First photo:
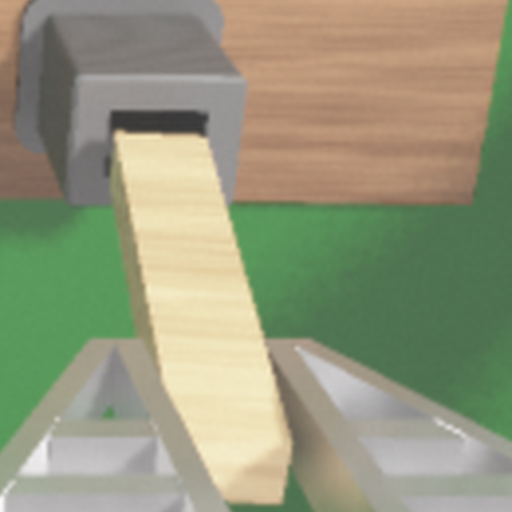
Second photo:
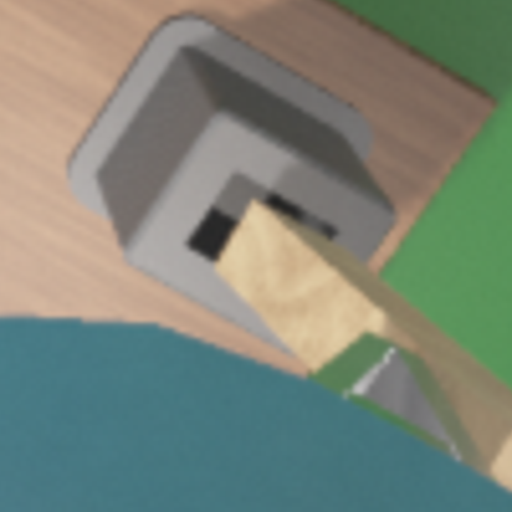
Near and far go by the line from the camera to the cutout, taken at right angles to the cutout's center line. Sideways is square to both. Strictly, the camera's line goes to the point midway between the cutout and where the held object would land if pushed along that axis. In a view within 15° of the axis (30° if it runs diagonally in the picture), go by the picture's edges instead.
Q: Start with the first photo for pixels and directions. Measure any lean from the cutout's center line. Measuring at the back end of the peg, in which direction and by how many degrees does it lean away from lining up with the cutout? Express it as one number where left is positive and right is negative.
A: +9°
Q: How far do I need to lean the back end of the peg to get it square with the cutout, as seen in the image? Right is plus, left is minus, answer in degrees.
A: 9°
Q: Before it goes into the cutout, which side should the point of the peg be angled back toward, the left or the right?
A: It should be angled back toward the left.
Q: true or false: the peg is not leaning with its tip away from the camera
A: true
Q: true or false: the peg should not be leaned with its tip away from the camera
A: false
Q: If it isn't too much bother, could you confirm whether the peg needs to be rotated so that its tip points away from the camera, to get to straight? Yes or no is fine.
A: Yes
